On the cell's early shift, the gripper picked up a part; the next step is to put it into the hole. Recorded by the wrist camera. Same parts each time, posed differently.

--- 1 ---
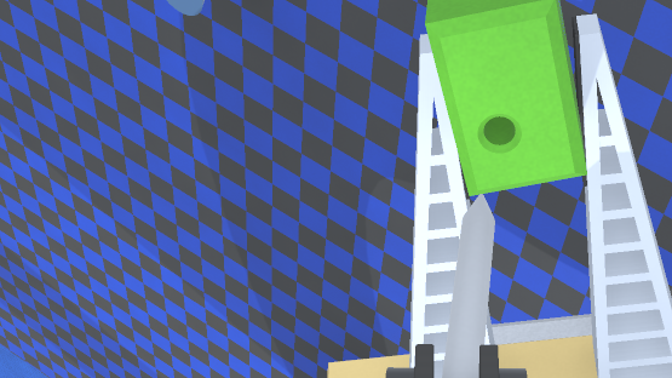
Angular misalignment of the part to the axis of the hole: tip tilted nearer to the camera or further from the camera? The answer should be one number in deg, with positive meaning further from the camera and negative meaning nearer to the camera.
-1

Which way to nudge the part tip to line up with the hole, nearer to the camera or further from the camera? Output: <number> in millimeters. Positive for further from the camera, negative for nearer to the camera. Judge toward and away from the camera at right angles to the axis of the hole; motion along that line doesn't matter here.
-0.1

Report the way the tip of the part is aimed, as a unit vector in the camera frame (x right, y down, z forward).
[0.05, -0.62, 0.78]

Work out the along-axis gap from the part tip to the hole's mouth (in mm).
19.2 mm

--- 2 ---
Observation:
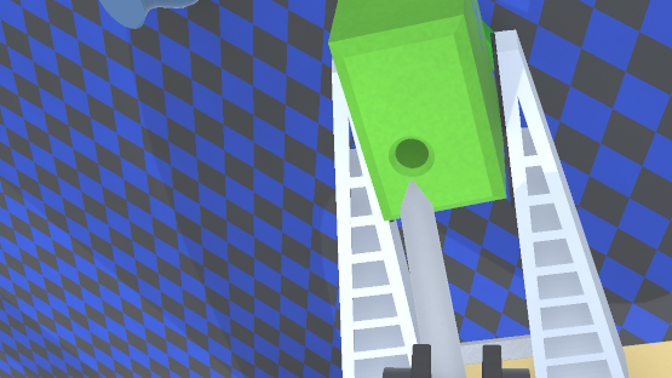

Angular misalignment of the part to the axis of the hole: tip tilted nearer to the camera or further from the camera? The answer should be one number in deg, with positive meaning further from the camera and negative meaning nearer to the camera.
-4

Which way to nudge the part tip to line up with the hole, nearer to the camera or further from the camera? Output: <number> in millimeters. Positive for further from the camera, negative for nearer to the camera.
+1.5

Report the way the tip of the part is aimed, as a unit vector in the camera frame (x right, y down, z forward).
[-0.15, -0.66, 0.74]

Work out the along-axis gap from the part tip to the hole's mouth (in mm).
10.3 mm

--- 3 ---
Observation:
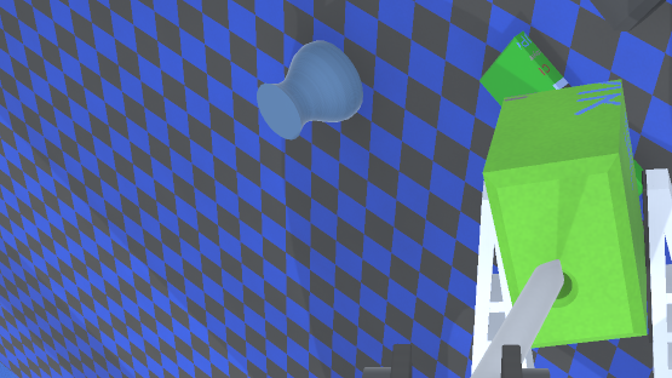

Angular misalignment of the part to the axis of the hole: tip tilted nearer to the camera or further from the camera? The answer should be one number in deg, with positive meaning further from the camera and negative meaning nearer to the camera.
+6

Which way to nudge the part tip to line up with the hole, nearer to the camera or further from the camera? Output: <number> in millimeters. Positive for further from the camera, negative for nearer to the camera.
+4.8

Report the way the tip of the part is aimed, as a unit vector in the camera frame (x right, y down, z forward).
[0.25, -0.40, 0.88]

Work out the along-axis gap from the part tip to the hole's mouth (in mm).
0.2 mm

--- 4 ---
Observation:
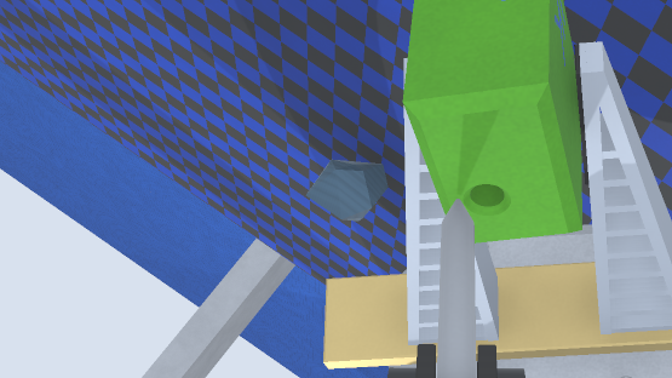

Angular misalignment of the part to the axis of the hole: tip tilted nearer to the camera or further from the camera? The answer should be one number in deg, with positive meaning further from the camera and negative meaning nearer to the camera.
+18

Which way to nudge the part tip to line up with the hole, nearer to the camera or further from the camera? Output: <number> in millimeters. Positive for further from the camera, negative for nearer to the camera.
+0.1

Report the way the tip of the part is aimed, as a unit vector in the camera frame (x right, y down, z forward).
[-0.02, -0.60, 0.80]

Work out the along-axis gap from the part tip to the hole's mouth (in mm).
0.4 mm

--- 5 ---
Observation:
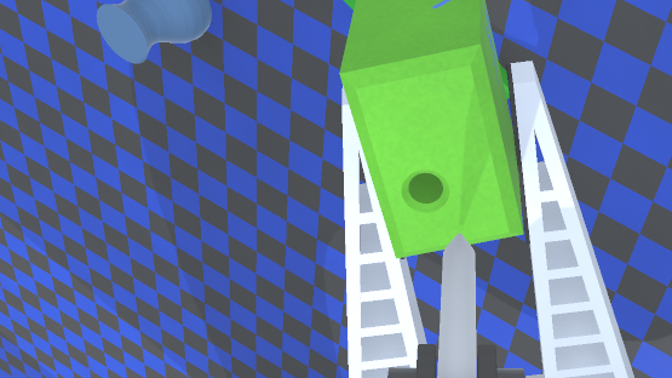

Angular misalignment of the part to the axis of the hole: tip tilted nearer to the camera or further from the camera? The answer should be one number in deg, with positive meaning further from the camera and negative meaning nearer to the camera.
+6

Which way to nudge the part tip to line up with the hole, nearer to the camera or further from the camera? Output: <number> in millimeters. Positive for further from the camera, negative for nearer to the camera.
-6.9

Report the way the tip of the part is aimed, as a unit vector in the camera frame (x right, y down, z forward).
[-0.02, -0.49, 0.87]

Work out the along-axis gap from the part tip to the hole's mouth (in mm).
0.7 mm

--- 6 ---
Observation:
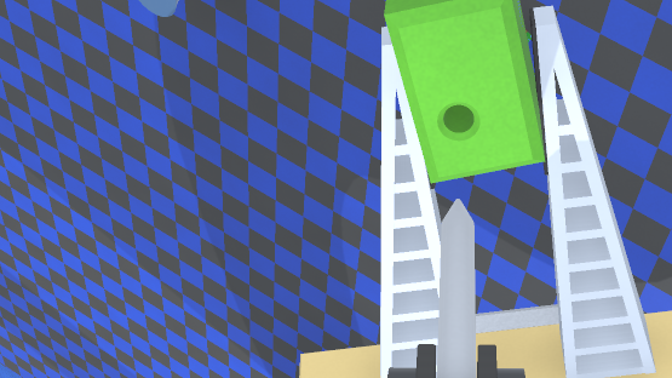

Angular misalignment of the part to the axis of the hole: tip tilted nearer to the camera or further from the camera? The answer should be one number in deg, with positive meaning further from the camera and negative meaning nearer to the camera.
0

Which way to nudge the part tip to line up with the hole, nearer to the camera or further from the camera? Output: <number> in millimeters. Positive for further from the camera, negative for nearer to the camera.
0.0

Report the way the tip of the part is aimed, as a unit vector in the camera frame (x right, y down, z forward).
[-0.02, -0.60, 0.80]

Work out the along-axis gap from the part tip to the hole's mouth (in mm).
25.3 mm

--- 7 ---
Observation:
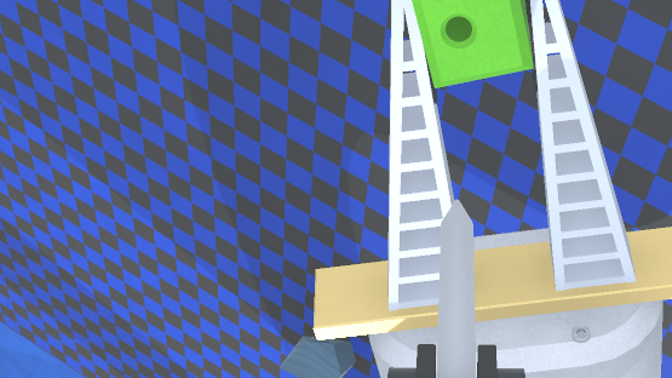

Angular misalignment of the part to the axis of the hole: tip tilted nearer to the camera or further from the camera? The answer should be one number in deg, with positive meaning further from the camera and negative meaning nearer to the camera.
0

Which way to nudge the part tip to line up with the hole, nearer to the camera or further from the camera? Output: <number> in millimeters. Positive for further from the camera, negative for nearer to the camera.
-0.2

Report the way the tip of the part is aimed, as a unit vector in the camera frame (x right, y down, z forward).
[-0.02, -0.60, 0.80]

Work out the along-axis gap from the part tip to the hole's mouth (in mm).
63.2 mm

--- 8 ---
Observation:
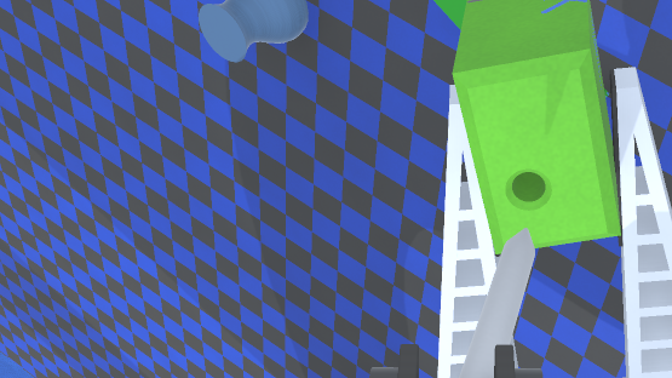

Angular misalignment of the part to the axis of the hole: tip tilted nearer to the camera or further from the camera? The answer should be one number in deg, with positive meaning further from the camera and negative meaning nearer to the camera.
+4

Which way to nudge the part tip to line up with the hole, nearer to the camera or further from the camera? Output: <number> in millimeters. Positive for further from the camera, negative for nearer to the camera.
-3.6

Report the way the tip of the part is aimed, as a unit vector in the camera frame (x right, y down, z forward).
[0.16, -0.51, 0.85]

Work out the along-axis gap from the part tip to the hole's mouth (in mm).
5.9 mm
